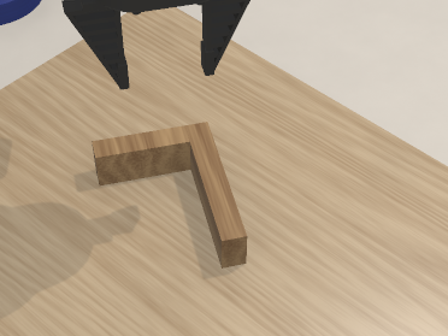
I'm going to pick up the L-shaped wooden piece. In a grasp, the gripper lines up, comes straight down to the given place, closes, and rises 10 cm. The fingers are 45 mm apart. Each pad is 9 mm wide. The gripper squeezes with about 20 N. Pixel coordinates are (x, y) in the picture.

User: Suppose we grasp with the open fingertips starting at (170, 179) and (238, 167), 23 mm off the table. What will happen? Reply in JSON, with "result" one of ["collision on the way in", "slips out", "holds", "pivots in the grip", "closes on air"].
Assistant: {"result": "holds"}
